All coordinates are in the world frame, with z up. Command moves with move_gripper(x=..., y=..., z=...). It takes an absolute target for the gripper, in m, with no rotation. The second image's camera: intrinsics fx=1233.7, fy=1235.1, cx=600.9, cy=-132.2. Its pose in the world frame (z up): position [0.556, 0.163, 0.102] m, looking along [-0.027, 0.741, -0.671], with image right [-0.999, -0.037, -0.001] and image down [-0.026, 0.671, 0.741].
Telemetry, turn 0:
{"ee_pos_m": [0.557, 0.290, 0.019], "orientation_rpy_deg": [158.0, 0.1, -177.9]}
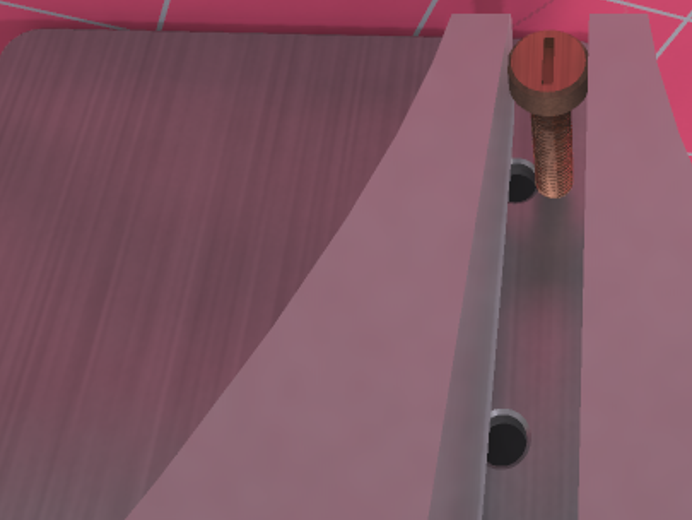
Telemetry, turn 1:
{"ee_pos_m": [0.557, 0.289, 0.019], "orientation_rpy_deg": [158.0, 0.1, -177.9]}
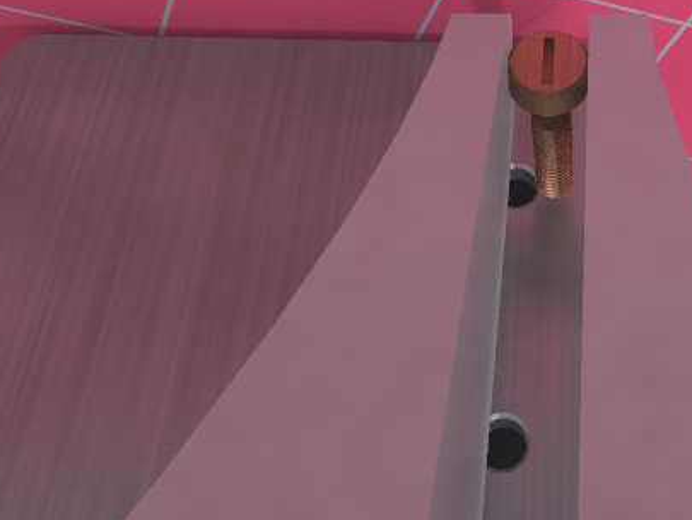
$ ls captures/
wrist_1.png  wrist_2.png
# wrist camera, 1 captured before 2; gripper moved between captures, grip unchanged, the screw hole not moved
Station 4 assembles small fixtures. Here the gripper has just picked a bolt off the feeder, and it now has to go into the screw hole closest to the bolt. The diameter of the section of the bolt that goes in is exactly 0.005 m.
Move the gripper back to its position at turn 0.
move_gripper(x=0.557, y=0.290, z=0.019)
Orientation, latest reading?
[158.0, 0.1, -177.9]
